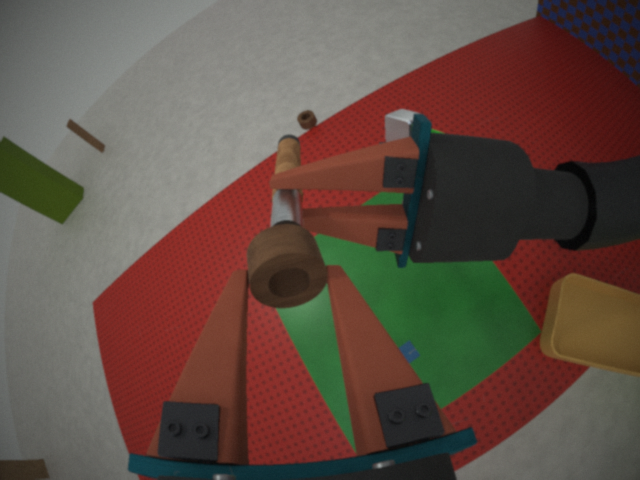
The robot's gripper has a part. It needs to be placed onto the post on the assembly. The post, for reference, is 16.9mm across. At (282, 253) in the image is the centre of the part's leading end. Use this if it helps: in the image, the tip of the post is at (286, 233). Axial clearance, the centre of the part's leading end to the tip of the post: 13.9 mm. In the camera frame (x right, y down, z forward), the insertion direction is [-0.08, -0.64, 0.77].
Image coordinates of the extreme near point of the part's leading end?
(282, 223)
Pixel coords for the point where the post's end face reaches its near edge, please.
(287, 220)
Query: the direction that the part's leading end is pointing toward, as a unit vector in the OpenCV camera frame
[-0.25, -0.62, 0.75]
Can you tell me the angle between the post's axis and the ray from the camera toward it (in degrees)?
38°
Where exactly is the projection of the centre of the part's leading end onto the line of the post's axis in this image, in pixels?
(286, 252)
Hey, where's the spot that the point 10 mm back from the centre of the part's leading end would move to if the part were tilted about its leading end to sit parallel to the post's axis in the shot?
(282, 268)
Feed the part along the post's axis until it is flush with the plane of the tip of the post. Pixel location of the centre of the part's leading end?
(282, 234)
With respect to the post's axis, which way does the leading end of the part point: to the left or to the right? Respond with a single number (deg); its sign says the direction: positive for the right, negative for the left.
-10
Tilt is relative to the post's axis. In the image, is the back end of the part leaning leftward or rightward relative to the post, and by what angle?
Rightward, 10°
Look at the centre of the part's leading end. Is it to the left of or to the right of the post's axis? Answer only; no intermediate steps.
Left
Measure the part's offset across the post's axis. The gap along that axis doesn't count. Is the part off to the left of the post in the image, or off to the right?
It's off to the left.
